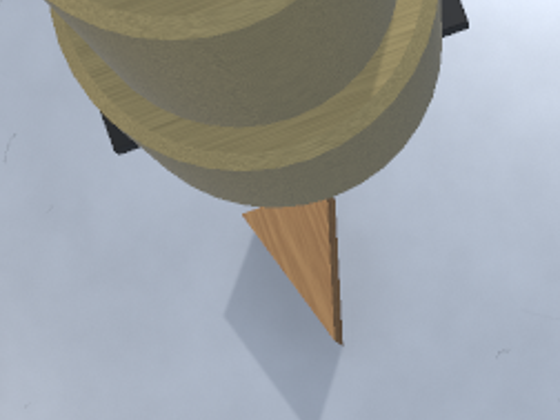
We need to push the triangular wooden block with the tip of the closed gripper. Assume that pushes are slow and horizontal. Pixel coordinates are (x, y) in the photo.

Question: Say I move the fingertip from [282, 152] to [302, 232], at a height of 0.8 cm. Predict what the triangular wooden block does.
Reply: It slides along with almost no turn.
